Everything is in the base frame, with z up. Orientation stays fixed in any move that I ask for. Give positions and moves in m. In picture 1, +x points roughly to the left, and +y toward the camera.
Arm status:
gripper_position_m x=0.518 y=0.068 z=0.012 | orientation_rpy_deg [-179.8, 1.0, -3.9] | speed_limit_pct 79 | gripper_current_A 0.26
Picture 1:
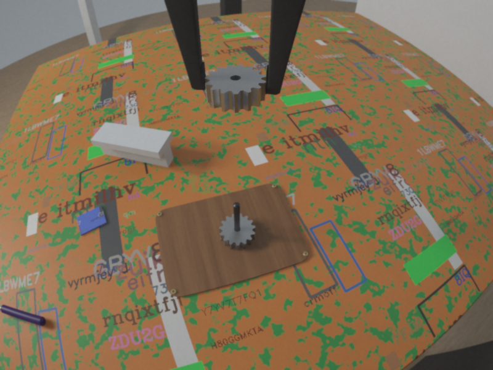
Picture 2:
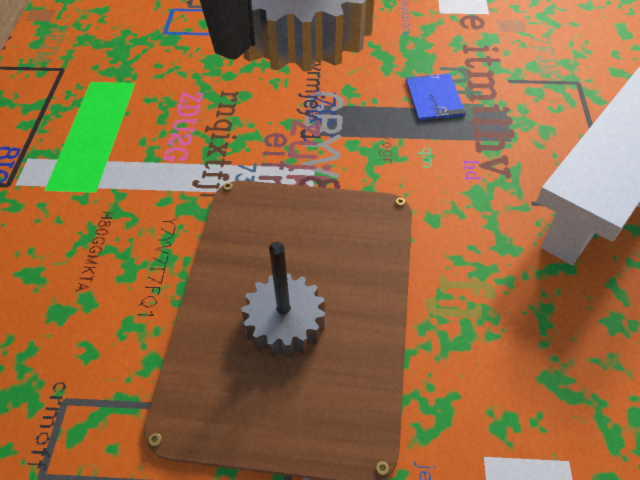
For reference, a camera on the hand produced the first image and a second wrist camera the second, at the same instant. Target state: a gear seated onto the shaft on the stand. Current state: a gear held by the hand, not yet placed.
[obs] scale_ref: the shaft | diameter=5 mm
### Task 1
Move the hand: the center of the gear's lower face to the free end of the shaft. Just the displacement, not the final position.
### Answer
x=-0.001 y=0.012 z=-0.086
